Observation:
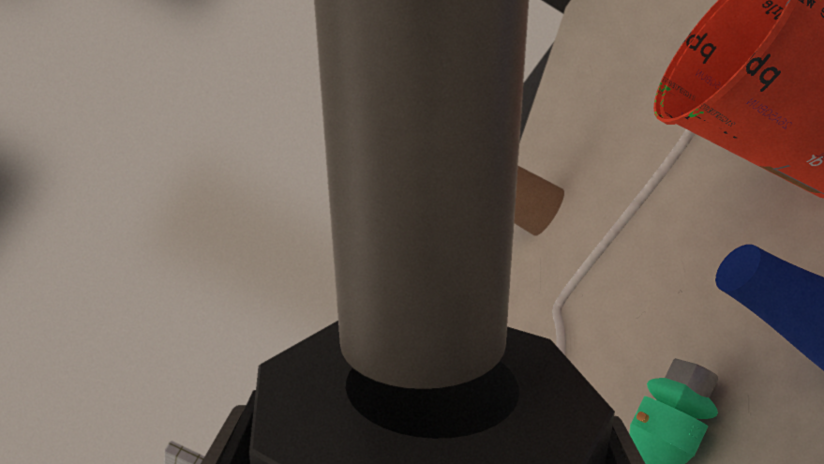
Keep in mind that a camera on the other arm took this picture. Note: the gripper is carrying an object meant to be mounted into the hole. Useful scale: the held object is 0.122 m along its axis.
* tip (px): (422, 337)
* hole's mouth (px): (432, 382)
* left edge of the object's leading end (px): (341, 336)
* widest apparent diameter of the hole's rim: 173 px
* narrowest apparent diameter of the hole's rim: 98 px
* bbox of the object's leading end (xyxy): [340, 298, 505, 388]
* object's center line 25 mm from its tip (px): (422, 211)
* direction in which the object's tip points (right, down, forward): [0.01, 0.91, 0.41]
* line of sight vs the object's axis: 58°
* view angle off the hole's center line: 57°
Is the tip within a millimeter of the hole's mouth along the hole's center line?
no
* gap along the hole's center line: 8.9 mm
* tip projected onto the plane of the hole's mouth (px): (421, 378)
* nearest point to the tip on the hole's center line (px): (433, 341)
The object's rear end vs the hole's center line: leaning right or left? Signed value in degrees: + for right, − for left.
-2
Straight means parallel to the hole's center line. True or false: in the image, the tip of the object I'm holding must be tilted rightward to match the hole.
False
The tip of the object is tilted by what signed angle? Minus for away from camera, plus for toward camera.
-4°
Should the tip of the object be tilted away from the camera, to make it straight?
No
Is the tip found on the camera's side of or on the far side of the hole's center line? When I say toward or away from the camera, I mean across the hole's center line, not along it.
far side
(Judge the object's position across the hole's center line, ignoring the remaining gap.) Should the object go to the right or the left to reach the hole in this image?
The right
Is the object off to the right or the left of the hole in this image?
The left
